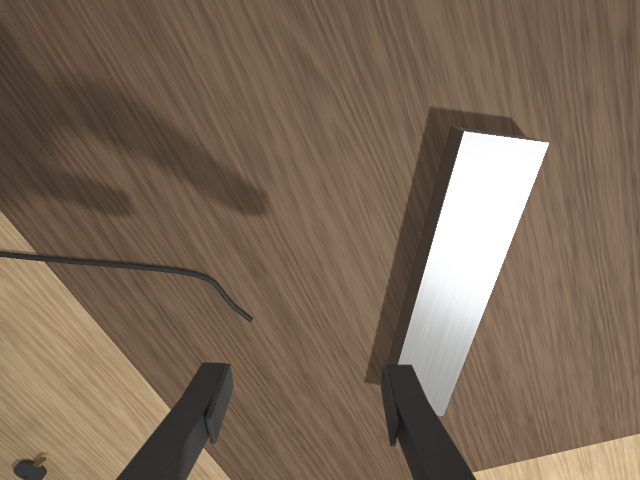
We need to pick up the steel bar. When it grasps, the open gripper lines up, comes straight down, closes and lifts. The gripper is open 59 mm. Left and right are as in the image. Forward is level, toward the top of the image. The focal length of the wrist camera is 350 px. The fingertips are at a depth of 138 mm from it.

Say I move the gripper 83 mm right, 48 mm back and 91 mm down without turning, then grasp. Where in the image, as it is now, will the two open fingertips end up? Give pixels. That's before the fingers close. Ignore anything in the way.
(393, 329) and (481, 329)

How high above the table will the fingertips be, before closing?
8 mm

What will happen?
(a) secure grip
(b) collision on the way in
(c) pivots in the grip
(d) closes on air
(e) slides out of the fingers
c

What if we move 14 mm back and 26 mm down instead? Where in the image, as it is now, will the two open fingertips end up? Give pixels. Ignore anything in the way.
(249, 354) and (372, 355)

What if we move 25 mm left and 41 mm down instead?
(205, 312) and (321, 312)
